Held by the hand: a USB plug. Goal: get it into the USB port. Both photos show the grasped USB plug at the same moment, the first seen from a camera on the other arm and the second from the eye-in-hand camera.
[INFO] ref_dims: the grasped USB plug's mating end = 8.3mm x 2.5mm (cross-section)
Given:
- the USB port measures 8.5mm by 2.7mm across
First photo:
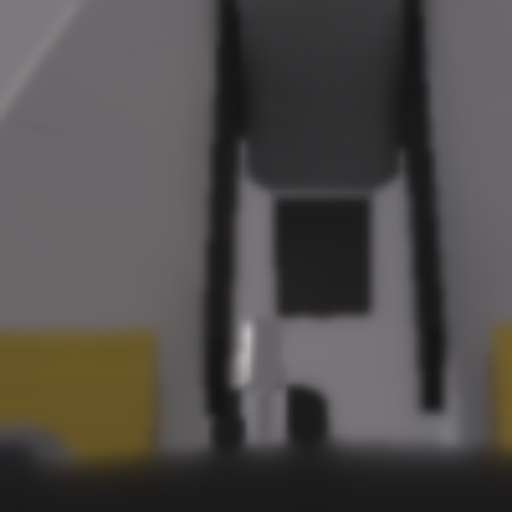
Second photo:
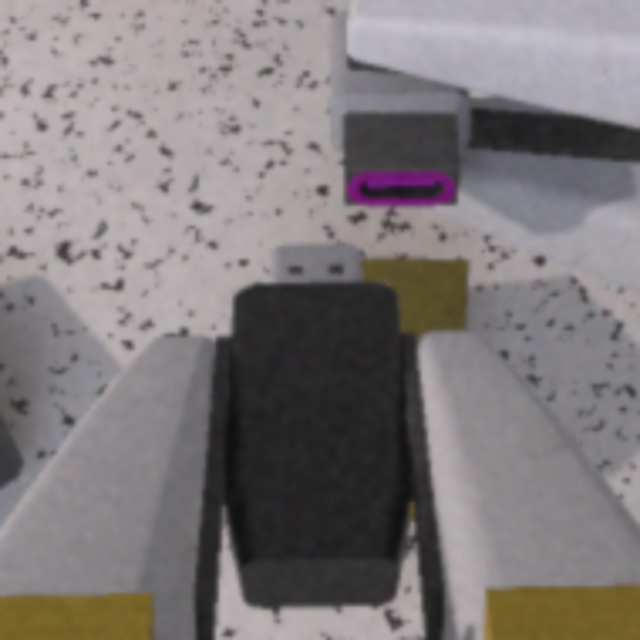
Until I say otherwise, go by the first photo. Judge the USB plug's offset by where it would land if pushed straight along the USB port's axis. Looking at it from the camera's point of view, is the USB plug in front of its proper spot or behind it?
behind
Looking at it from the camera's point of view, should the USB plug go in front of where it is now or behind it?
front
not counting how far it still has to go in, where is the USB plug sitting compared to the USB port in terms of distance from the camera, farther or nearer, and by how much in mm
farther, 8.2 mm
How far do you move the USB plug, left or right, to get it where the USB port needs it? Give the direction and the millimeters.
3.6 mm right
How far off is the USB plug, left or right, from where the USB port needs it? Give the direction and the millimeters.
3.6 mm left
